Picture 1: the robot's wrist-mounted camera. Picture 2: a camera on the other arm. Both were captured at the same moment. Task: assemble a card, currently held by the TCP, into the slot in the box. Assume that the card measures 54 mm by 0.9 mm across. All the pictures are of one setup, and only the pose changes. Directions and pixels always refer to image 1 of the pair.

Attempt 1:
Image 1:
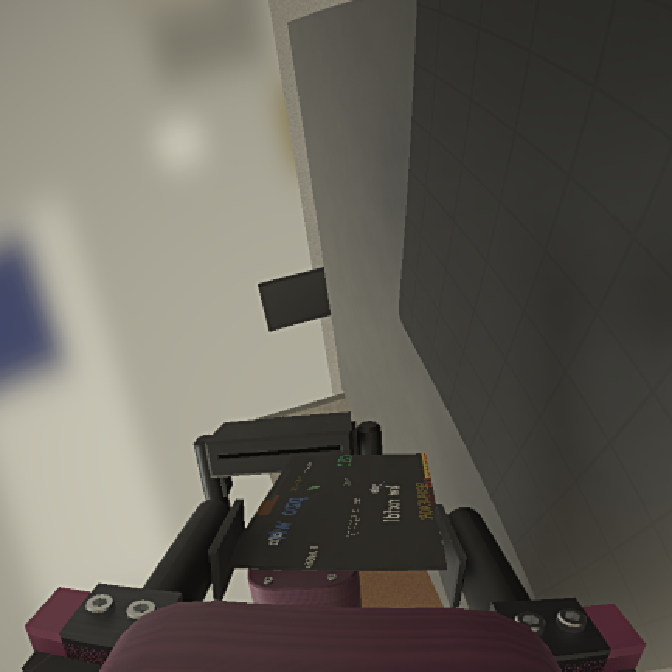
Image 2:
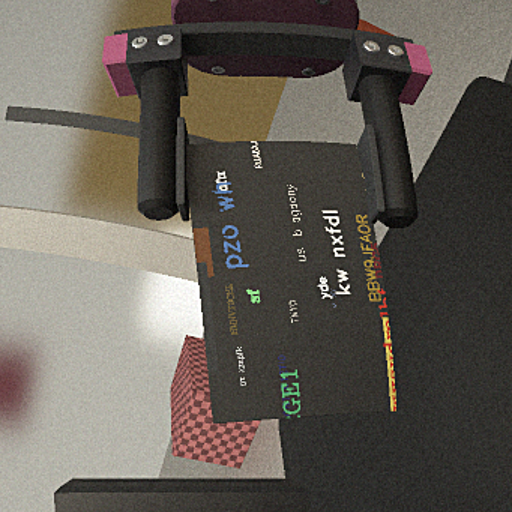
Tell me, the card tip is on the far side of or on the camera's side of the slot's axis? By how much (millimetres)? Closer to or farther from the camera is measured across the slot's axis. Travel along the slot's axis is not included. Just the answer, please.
11.1 mm to the camera's side

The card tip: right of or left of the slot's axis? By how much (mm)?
33.0 mm right

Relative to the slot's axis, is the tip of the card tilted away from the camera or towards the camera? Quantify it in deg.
2° towards
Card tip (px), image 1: (358, 455)
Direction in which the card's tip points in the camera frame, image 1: [0.10, -0.29, 0.95]
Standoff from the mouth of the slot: 18.1 mm

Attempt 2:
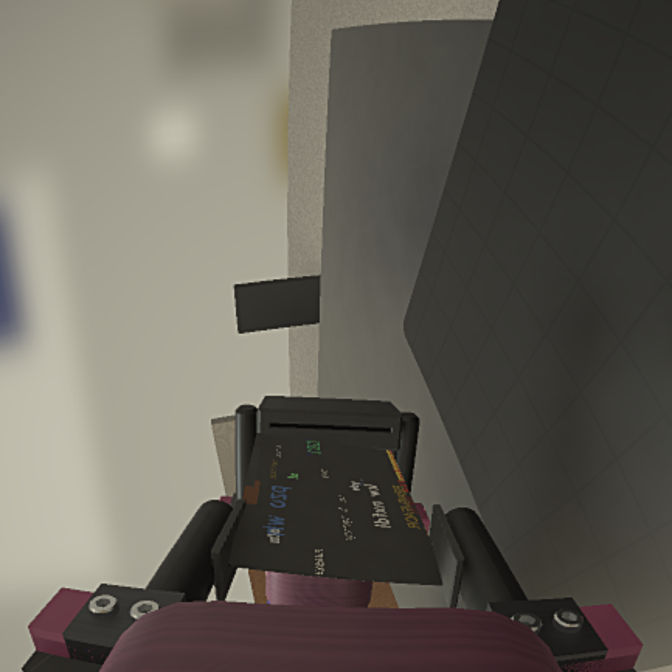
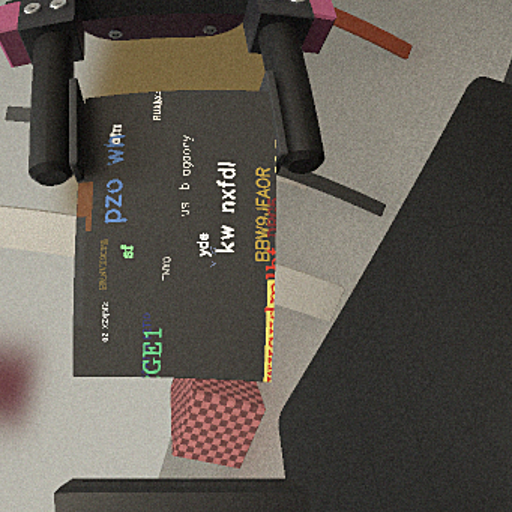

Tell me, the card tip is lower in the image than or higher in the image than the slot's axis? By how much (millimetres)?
0.3 mm higher

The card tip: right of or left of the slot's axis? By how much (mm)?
3.9 mm left

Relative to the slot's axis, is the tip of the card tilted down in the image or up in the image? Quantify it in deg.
7° up
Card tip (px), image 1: (324, 442)
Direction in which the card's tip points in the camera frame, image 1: [-0.09, -0.38, 0.92]
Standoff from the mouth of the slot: 28.0 mm

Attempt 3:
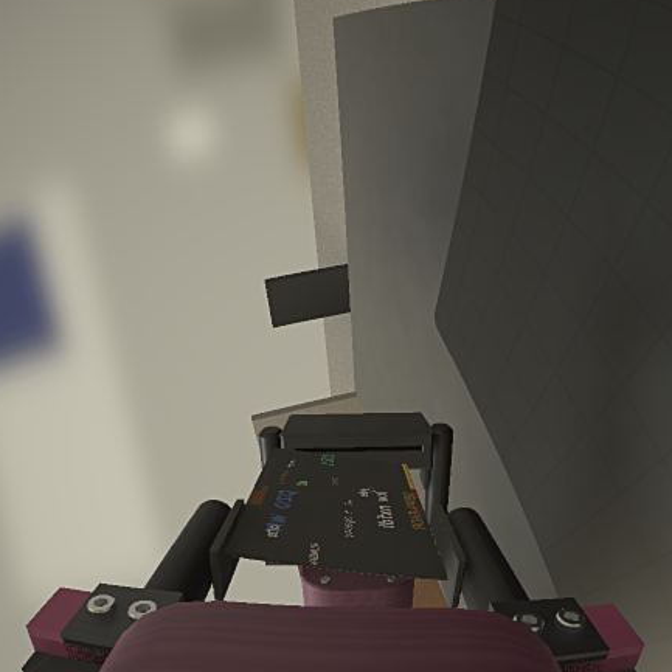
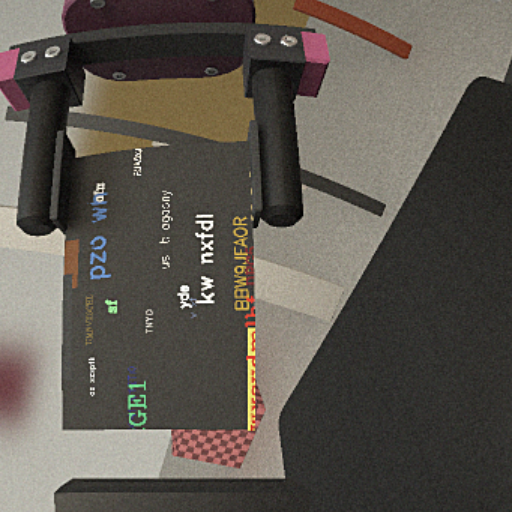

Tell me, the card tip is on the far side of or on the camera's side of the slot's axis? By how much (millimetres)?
1.5 mm to the camera's side

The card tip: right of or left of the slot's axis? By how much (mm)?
7.9 mm left

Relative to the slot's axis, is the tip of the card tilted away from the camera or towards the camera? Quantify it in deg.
0°
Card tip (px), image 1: (340, 456)
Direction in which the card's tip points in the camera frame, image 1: [0.00, -0.29, 0.96]
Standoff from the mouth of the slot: 14.0 mm
